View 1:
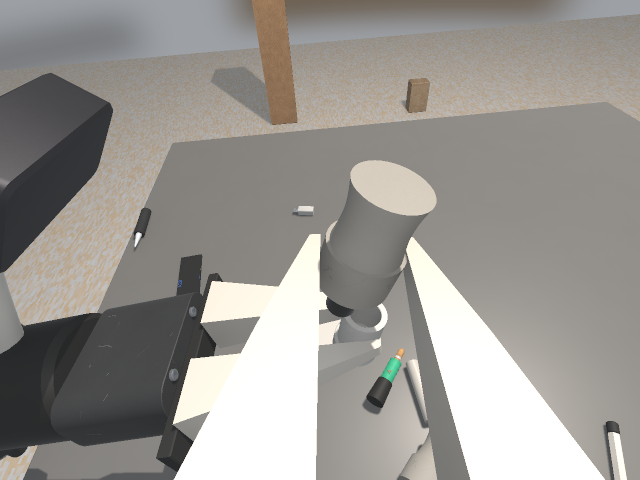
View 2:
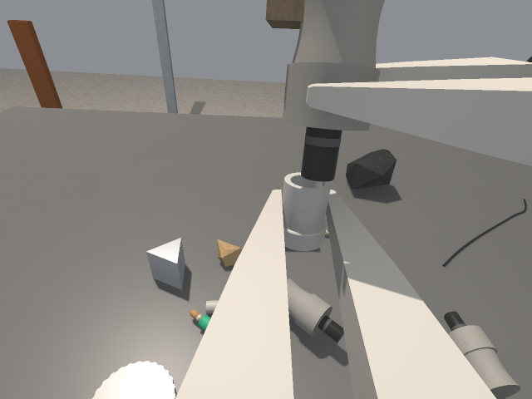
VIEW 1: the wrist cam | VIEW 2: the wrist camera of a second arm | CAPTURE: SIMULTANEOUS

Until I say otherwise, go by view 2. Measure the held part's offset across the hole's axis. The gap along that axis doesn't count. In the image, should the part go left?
Yes
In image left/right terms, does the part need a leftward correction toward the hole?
Yes
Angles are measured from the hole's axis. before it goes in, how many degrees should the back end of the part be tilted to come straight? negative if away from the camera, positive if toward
+7°
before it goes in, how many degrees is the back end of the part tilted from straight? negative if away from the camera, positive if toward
-7°
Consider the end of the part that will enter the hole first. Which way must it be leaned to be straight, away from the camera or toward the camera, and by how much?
Away from the camera, 7°
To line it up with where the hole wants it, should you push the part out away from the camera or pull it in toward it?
Push out
